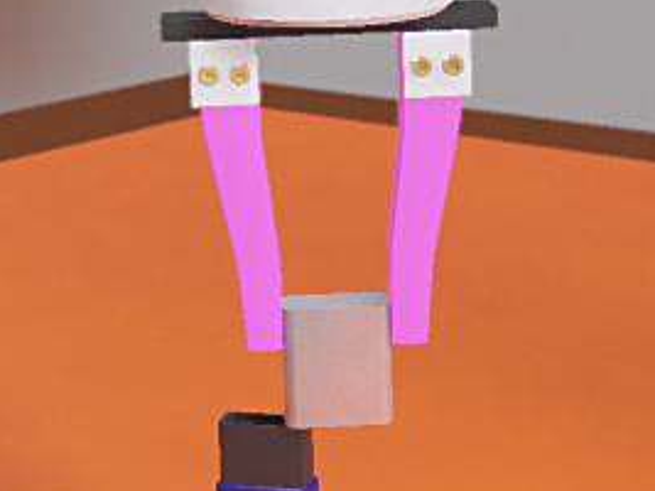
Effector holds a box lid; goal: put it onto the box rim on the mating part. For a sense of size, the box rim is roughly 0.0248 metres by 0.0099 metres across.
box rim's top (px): (265, 419)
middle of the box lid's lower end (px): (337, 418)
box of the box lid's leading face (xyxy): [282, 407, 393, 429]
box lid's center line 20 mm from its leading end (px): (335, 348)
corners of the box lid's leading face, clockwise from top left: (282, 412), (388, 407), (393, 424), (286, 429)
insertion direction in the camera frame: [0.04, 0.97, 0.23]
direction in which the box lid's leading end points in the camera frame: [0.04, 0.97, 0.23]

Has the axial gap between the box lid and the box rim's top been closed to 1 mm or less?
yes
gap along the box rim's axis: 0 mm
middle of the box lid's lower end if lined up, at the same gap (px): (265, 418)
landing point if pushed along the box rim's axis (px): (337, 419)

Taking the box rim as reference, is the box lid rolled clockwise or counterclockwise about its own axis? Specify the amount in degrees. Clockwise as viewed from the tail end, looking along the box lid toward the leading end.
counterclockwise, 17 degrees

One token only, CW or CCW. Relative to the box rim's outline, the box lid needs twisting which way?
CW

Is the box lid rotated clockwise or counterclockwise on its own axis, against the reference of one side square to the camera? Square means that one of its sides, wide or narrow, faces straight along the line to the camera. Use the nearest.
counterclockwise

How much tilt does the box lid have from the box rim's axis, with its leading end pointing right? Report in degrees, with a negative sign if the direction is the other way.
0
